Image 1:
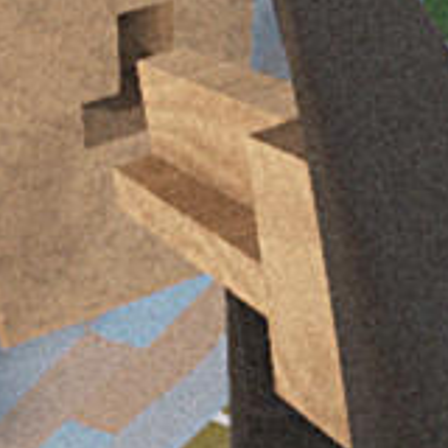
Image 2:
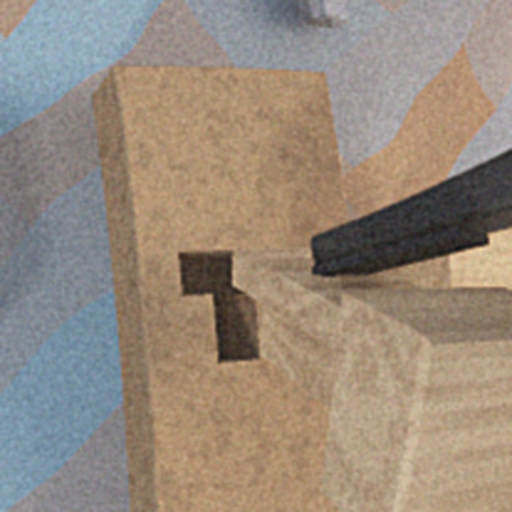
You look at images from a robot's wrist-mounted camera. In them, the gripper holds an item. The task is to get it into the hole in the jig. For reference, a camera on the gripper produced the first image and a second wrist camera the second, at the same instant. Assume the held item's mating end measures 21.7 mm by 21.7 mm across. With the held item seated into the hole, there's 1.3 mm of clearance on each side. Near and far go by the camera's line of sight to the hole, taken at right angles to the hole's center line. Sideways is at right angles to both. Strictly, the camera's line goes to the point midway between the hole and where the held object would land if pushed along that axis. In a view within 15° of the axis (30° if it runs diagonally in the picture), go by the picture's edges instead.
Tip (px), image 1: [171, 122]
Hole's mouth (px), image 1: [146, 70]
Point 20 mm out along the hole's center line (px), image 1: [209, 132]
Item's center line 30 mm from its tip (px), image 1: [283, 176]
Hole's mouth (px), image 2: [235, 305]
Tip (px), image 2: [280, 301]
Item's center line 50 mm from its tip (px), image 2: [422, 391]
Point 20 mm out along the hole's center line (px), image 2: [274, 300]
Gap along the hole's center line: 15.0 mm
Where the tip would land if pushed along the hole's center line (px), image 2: [250, 305]
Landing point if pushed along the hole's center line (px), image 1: [127, 76]
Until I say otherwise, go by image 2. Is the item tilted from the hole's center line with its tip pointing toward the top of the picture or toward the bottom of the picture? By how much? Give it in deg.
Up, 18°
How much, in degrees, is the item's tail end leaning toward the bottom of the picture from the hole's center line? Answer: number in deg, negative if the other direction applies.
18
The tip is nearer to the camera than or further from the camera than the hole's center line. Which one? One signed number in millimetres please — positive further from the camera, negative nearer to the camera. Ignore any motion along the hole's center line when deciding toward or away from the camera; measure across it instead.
3.7
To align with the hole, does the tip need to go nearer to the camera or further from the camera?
Nearer
